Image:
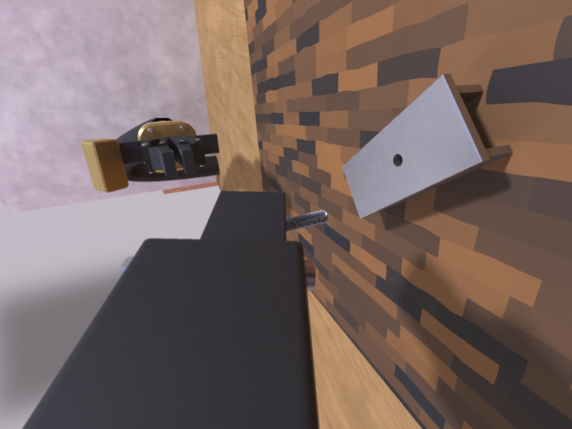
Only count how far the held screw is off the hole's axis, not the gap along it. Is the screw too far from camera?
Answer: No
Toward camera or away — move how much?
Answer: 2 mm away from the camera.
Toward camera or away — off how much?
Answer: 2 mm toward the camera.
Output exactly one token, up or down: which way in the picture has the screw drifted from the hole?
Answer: down
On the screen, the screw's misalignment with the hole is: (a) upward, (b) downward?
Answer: (b) downward
